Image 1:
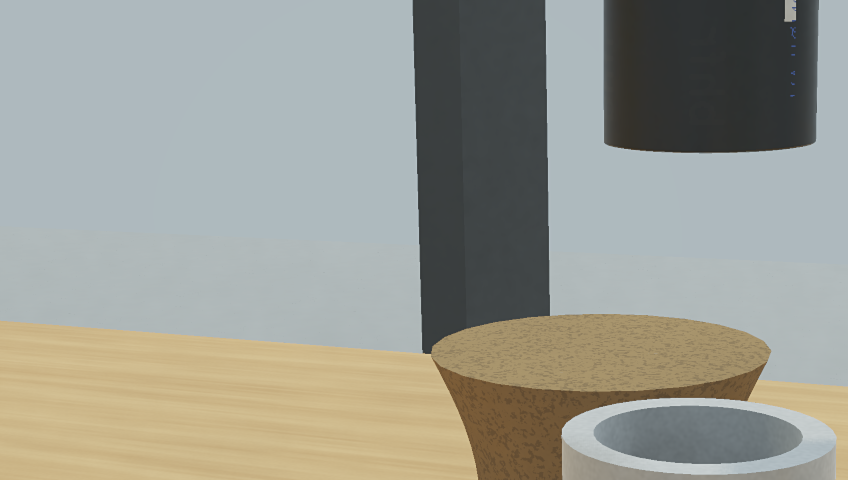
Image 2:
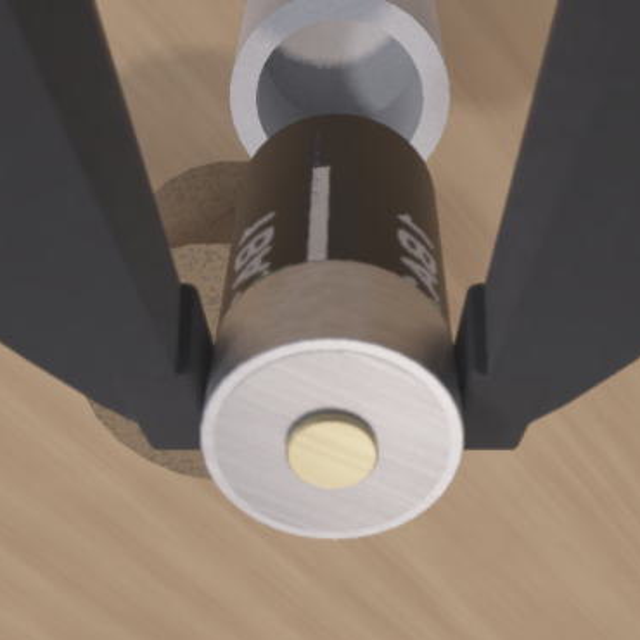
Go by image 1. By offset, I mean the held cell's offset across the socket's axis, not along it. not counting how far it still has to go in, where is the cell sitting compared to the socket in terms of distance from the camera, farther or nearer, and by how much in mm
nearer, 1.5 mm
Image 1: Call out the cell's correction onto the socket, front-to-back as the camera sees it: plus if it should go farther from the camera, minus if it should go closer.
+1.5 mm
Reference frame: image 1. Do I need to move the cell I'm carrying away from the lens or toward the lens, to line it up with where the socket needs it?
I need to move it away from the lens.
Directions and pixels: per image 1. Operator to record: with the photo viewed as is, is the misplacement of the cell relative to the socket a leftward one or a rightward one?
Rightward
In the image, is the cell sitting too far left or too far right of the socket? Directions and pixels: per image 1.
Right
